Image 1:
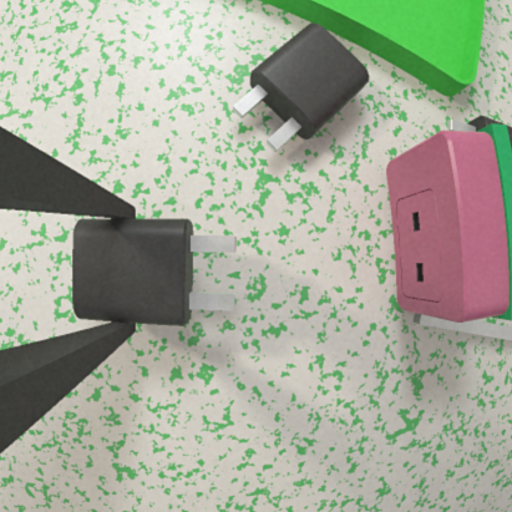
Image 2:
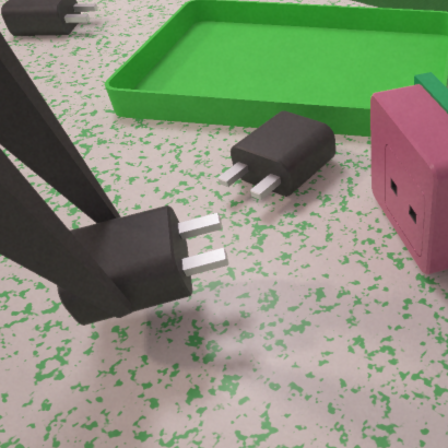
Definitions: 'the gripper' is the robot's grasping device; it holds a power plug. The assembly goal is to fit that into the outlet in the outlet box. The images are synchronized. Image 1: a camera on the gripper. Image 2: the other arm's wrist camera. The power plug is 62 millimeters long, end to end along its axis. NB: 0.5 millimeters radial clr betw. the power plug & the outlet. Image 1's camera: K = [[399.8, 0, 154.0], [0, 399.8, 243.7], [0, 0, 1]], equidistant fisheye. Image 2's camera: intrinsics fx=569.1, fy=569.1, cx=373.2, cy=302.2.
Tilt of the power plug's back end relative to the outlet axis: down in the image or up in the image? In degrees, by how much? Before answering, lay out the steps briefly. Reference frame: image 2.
Tip at [223, 238]
30 mm back along its center line: [151, 257]
If it were straight, that would be at [149, 256]
The difference has a component of 1.7 px down in the image
At about 2.5 px/mm, that's 1.7 / 2.5 = 0.7 mm
Its back end leans asin(0.7 / 30) = 1° that way, so its tip points up in the image
Answer: 1 deg down
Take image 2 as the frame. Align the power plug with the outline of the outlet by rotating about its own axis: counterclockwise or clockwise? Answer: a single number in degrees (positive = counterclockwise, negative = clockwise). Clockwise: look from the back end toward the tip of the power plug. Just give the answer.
3
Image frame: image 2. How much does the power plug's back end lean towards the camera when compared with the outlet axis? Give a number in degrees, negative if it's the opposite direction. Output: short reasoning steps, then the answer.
If it were straight, the power plug would be seen about 89° from end-on
It's seen about 96° from end-on
Its back end leans 96 - 89 = 7° away from the camera, so its tip points towards the camera
Answer: -7
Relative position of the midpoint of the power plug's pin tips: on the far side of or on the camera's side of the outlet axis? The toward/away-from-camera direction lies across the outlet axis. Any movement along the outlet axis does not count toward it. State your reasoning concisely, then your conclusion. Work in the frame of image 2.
Image 2: tip at [223, 238], outlet at [403, 200]
Image 1: tip at [235, 273], outlet at [418, 247]
Let g be the gap along the axis, d the offset away from image 2's camera, and s the offset downward in image 2
s ≈ -2.4 mm
In image 2 it looks 75.7 mm out along the axis: 0.94 g + 0.33 d = 75.7
In image 1 it looks 4.6 mm across the axis (down is positive): -0.77 d + 0.63 s = 4.6
Solving: g = 83.3 mm, d = -7.9 mm
Answer: camera's side
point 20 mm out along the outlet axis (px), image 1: [379, 250]
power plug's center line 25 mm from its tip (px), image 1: [171, 271]
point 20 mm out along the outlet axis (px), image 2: [362, 210]
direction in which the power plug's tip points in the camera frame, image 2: [0.96, -0.27, 0.11]
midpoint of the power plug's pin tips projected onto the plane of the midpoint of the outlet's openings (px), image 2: [407, 193]
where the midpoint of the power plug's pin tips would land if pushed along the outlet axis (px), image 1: [426, 257]
